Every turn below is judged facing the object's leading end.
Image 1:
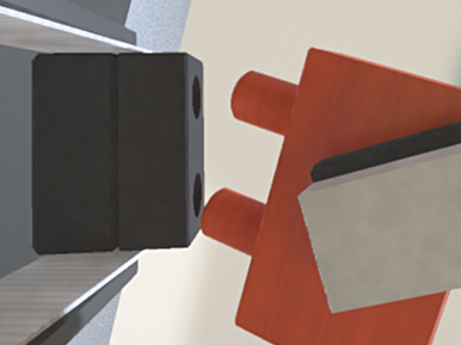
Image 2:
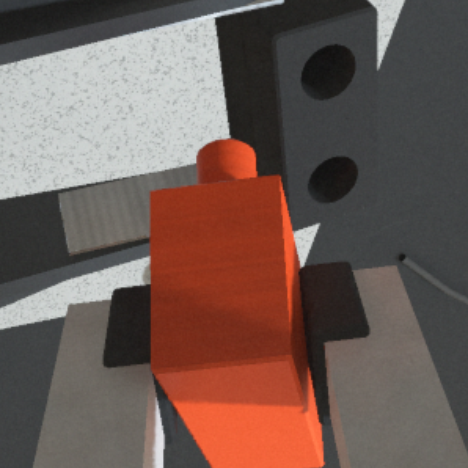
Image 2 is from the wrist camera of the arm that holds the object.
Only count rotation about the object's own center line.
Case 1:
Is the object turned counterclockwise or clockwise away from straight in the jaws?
Clockwise
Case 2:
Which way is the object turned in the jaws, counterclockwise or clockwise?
Clockwise
